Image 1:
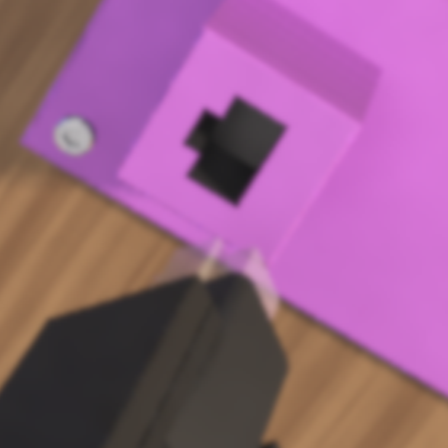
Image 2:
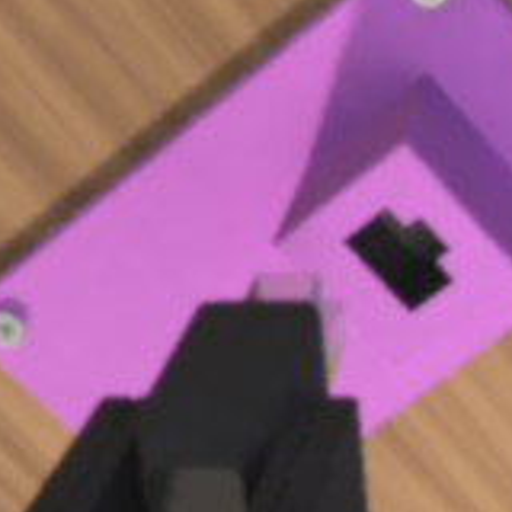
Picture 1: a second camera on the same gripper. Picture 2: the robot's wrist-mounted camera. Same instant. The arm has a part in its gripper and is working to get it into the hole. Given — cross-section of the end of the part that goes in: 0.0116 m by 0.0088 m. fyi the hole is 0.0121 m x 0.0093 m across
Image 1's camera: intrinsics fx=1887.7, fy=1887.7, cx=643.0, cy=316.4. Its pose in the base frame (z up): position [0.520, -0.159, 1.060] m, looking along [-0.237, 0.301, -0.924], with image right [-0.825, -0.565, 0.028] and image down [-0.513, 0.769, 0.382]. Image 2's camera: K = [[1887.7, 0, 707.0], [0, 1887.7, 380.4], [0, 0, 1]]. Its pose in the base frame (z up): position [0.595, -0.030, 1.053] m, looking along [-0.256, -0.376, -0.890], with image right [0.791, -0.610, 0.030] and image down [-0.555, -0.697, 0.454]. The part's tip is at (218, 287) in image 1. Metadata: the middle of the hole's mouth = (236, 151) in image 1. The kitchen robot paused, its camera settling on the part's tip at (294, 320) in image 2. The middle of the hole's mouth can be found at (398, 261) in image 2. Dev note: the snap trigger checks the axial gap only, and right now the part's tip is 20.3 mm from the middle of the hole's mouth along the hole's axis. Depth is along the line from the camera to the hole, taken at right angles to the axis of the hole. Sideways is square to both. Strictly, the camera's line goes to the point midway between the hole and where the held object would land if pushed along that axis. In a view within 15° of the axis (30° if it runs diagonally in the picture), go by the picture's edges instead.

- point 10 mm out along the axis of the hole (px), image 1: (221, 178)
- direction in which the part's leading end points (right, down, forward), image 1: [-0.01, -0.40, 0.92]
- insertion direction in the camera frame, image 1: [-0.03, -0.38, 0.92]
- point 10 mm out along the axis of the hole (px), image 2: (388, 296)
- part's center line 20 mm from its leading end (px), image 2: (256, 403)
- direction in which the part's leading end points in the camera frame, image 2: [-0.02, -0.43, 0.90]
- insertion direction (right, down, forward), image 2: [-0.03, -0.45, 0.89]
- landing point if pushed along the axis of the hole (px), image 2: (322, 246)
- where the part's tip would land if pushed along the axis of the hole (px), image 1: (249, 223)
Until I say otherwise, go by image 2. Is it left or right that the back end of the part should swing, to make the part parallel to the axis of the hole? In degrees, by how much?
1° right
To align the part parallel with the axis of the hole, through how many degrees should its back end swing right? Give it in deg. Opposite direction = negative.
1
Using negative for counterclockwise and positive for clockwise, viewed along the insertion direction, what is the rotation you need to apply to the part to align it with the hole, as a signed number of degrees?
-38°
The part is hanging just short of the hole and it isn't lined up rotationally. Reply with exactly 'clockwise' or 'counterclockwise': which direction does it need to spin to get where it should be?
counterclockwise
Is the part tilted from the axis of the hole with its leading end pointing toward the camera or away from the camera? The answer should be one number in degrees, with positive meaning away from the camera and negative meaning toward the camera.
1
